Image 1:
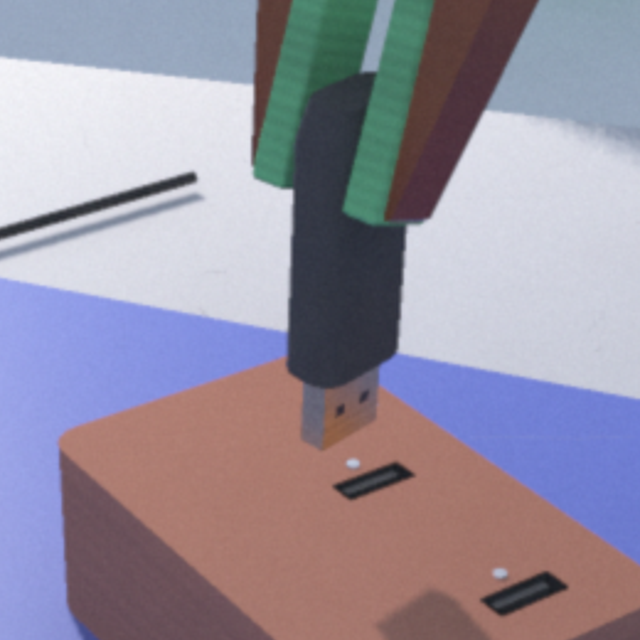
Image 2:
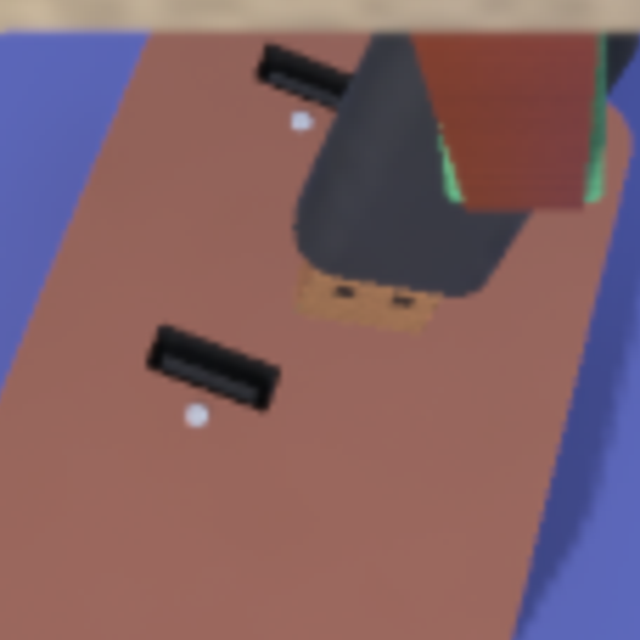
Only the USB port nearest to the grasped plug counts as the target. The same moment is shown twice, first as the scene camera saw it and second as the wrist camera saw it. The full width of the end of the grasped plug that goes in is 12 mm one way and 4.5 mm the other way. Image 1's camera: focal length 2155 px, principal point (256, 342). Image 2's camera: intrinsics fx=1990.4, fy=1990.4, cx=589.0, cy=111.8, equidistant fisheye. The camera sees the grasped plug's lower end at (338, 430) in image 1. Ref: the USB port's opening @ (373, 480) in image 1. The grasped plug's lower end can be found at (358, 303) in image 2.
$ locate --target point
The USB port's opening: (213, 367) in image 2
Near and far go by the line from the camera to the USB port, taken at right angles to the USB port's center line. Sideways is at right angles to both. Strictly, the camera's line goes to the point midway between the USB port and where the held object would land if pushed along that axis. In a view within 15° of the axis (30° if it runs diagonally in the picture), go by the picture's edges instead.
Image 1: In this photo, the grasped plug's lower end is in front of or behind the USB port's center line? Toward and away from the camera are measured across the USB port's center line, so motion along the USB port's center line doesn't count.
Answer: in front
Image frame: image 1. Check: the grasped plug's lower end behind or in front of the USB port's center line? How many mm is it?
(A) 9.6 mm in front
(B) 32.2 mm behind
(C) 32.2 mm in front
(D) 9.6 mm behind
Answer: A
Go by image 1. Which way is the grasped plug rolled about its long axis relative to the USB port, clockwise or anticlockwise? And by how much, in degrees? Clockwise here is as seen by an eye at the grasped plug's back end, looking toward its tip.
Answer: 12.8° anticlockwise
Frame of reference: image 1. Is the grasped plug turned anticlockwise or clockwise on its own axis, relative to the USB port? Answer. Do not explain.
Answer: anticlockwise
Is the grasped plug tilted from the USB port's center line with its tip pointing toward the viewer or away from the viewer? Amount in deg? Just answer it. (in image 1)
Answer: 2.2° away
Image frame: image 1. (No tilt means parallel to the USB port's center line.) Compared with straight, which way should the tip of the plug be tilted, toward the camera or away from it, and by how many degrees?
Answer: Toward the camera, 2.2°
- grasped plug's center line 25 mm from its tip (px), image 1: (346, 280)
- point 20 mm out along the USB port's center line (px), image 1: (377, 366)
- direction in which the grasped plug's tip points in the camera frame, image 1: [-0.03, 0.85, 0.52]
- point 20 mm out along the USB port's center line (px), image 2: (252, 279)
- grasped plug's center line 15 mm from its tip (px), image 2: (402, 223)
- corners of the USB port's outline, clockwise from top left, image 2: (160, 321), (282, 367), (267, 414), (143, 367)
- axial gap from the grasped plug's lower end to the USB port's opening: 14.6 mm
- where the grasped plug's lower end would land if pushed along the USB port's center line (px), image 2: (323, 366)
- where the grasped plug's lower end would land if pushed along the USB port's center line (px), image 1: (336, 514)
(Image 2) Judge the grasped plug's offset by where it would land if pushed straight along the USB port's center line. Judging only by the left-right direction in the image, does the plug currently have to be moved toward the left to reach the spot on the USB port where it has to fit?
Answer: Yes
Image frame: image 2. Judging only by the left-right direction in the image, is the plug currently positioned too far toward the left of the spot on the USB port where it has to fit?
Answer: No
